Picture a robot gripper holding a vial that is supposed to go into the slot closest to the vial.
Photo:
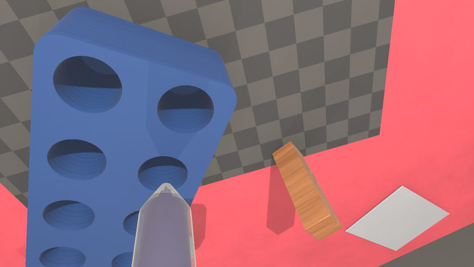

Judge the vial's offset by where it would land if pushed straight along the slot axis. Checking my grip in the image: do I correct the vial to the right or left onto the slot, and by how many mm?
Left, 1.9 mm

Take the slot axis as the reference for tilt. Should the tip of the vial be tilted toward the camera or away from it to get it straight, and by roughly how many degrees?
Toward the camera, 8°

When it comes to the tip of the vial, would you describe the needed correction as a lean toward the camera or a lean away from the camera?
Toward
